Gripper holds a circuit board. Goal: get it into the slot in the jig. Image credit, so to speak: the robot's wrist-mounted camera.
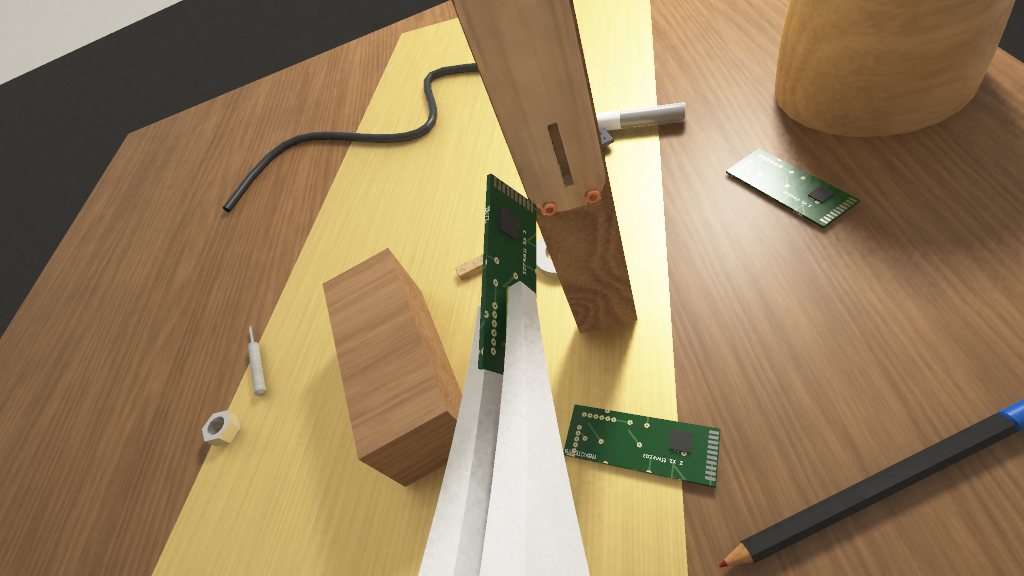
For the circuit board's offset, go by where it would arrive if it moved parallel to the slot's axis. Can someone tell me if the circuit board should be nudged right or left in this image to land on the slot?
It should be nudged right.
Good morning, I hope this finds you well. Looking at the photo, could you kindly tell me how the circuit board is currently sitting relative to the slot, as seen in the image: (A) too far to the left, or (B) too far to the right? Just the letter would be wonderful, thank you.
A
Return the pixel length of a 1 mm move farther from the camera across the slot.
2.7
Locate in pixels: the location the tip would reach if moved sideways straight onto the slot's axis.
[562, 160]
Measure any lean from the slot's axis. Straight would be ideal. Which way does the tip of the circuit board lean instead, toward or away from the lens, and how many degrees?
Toward the lens, 15°
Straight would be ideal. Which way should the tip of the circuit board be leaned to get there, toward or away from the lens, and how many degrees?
Away from the lens, 15°
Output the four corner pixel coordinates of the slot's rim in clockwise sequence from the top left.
[546, 125], [556, 122], [574, 184], [565, 187]
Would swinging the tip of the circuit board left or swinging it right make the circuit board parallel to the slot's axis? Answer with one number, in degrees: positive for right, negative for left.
-8
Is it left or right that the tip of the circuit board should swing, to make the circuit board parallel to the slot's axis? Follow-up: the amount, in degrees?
8° left
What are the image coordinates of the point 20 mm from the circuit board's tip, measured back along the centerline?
[511, 246]
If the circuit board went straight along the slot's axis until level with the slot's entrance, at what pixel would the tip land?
[512, 186]
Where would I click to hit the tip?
[513, 190]
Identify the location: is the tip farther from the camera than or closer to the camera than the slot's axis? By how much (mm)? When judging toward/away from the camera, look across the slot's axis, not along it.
7.8 mm farther
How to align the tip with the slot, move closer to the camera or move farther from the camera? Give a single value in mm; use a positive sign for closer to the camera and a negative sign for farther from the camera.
+7.8
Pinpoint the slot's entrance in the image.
[561, 156]
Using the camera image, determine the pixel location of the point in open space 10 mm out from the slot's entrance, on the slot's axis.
[566, 178]
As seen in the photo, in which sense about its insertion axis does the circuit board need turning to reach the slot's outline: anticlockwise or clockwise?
clockwise
